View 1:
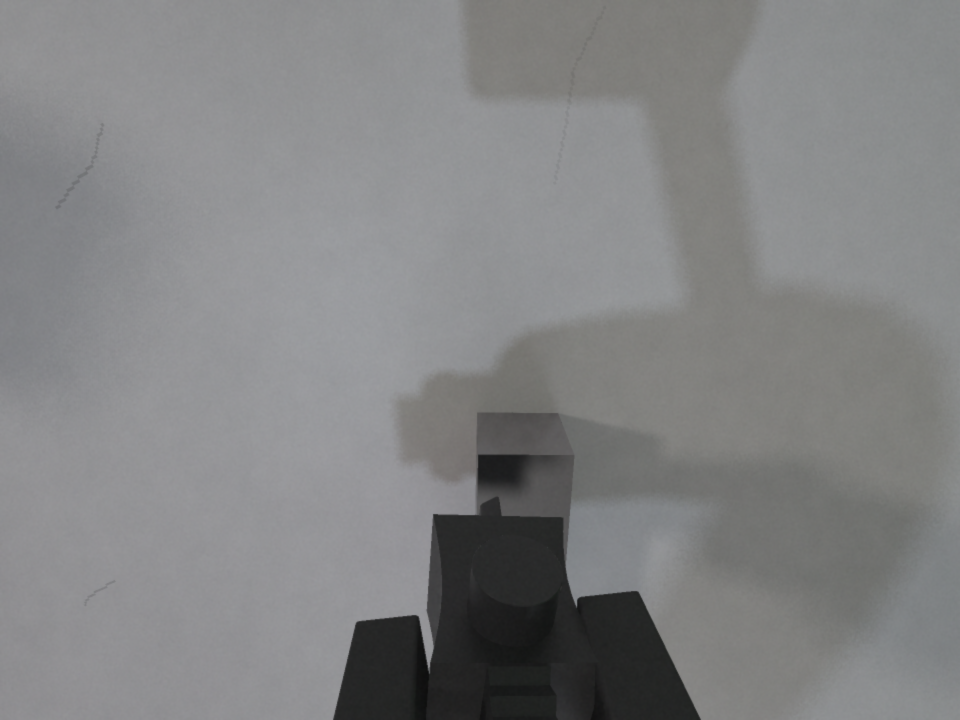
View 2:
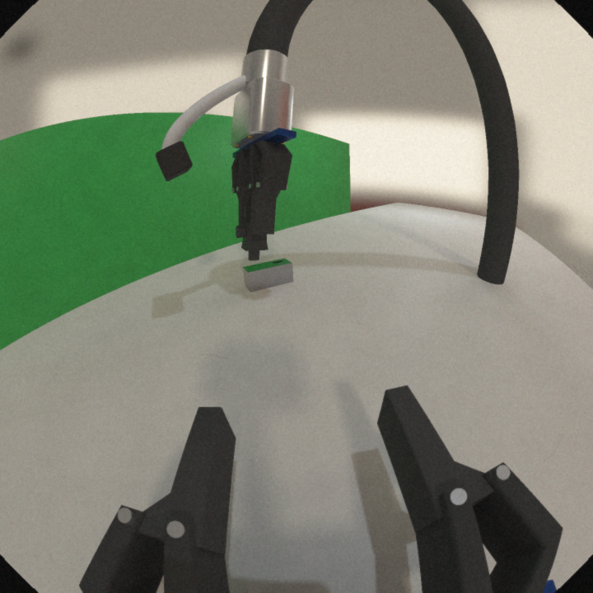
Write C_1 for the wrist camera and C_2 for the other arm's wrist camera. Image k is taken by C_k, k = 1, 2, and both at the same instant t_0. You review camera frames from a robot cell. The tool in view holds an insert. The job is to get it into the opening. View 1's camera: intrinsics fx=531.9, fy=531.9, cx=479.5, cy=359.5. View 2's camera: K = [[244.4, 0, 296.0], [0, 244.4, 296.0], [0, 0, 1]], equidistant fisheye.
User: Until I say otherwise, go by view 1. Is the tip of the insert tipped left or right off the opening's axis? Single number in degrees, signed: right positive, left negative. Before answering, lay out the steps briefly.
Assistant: Tip at [487, 519]
30 mm back along its center line: [503, 669]
If it were straight, that would be at [493, 648]
The difference has a component of 8.2 px right
At about 7.25 px/mm, that's 8.2 / 7.25 = 1.1 mm
Its rear end leans asin(1.1 / 30) = 2° that way, so its tip points left
=> -2

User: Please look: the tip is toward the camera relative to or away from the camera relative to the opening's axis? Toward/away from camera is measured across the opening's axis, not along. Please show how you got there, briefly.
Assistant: View 1: tip at [487, 519], opening at [527, 602]
View 2: tip at [254, 260], opening at [277, 262]
Let g be the gap along the axis, d the offset away from view 1's camera, and s the offset to the right in view 1
s ≈ -6.5 mm
In view 1 it looks -15.1 mm out along the axis: 0.68 g + 0.74 d + 0.03 s = -15.1
In view 2 it looks 3.7 mm out along the axis: 0.95 g + 0.15 d + 0.27 s = 3.7
Solving: g = 10.4 mm, d = -29.7 mm
=> Toward

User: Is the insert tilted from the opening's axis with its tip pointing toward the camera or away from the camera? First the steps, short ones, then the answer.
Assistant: If it were straight, the insert would be seen about 34° from end-on
It's seen about 42° from end-on
Its rear end leans 42 - 34 = 8° away from the camera, so its tip points toward the camera
=> Toward

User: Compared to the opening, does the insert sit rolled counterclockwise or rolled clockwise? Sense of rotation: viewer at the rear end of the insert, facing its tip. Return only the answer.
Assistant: Clockwise
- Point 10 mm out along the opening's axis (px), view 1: [531, 638]
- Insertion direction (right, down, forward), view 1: [-0.02, -0.30, 0.95]
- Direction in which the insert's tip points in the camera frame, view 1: [-0.07, -0.43, 0.90]
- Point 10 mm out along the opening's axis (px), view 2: [277, 253]
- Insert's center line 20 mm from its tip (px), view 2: [254, 239]
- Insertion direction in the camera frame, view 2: [0.04, 0.89, 0.45]
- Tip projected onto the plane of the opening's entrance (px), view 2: [255, 270]
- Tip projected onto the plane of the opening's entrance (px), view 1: [485, 489]

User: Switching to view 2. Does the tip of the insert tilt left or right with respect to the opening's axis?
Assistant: Left

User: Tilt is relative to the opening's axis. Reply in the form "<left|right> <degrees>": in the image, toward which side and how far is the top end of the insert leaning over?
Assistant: right 6
